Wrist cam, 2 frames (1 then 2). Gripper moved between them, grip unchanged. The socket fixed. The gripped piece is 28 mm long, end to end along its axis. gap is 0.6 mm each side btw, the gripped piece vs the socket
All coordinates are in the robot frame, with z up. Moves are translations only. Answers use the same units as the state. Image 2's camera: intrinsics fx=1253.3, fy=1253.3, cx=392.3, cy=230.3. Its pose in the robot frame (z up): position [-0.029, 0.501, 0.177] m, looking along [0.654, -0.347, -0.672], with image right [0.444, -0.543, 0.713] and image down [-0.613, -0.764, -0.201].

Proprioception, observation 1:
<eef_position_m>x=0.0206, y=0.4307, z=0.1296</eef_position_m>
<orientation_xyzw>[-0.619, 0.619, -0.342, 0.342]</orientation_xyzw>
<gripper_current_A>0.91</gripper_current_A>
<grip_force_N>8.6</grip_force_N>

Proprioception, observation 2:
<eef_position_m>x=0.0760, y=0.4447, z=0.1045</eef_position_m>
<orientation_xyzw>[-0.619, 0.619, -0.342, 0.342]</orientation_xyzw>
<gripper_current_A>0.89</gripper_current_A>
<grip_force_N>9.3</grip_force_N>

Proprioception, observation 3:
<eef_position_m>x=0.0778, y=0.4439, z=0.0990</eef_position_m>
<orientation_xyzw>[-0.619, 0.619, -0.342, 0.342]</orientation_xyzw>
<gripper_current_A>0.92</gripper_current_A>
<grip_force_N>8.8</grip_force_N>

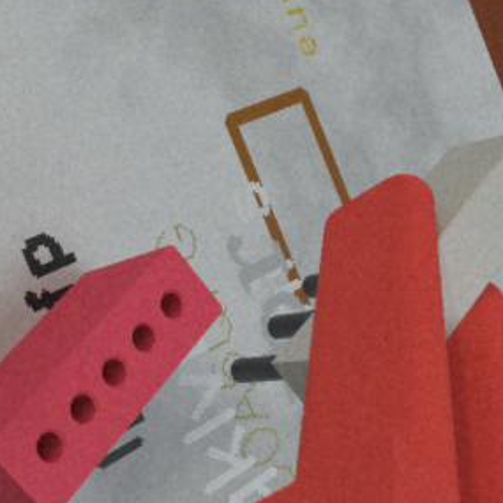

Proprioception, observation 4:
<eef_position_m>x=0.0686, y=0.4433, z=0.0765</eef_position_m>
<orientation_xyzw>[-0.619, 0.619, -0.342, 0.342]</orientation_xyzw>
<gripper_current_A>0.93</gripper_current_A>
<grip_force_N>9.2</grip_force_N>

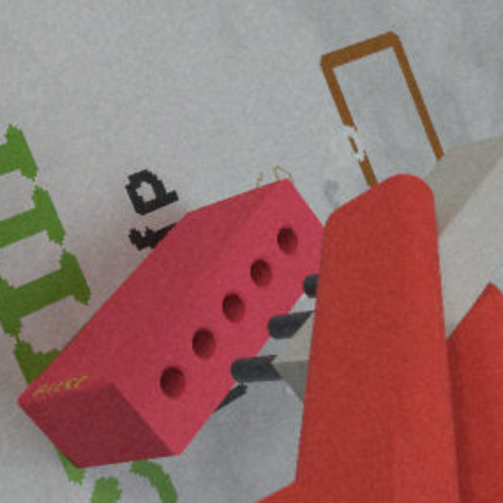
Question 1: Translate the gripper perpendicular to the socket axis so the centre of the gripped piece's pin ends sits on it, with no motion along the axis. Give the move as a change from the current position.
x=0.0048, y=-0.0030, z=0.0000
